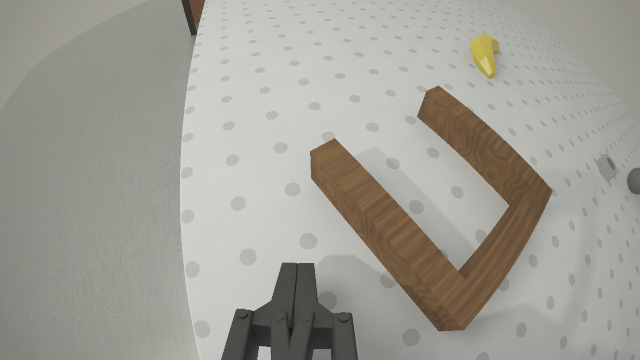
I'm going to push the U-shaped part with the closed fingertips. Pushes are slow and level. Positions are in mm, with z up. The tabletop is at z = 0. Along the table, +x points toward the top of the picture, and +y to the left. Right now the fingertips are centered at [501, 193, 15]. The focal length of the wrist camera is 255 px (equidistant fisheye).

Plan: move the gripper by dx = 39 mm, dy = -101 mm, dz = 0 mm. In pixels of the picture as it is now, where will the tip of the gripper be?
[456, 206]

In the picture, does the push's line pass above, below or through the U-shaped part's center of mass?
Through it

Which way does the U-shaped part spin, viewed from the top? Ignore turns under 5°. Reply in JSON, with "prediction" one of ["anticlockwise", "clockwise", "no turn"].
{"prediction": "no turn"}

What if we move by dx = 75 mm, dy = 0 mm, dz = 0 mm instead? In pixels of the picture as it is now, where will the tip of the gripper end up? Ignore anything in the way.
[302, 160]

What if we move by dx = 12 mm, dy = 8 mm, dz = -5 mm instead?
[285, 255]

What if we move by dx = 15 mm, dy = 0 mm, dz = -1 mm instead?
[299, 249]
